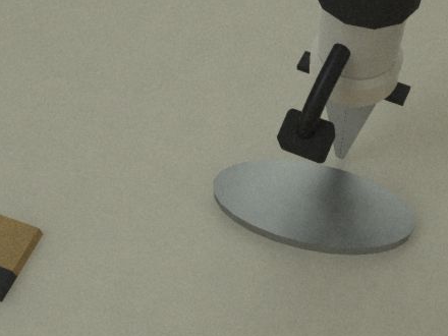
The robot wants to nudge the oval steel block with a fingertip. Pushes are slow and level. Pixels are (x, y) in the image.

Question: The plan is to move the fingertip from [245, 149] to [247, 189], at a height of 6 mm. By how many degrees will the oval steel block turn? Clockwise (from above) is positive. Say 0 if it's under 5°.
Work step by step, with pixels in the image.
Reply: In the image, it goes mostly down.
The center of mass is at [311, 206].
The push's line passes left of the center of mass.
Pushing down, left of the center of mass, turns it counterclockwise.
Answer: -14
